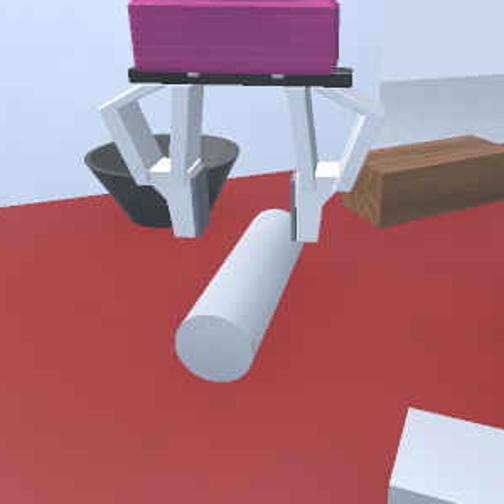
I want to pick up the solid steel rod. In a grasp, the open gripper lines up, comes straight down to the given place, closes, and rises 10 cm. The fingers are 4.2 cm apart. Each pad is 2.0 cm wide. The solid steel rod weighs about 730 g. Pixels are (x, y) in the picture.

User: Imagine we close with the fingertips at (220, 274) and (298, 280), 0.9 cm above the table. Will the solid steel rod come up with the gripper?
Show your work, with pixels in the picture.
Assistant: Way in: clear.
The fingers overlap it by 2.4 cm from their tips.
Width at the pads: 3.3 cm
Once gripped, the pads press on it head-on.
Weight: about 730 g
Center of mass: (251, 281), 1.7 cm horizontally from the middle of where it's gripped
The pads can hold that.
Answer: Yes
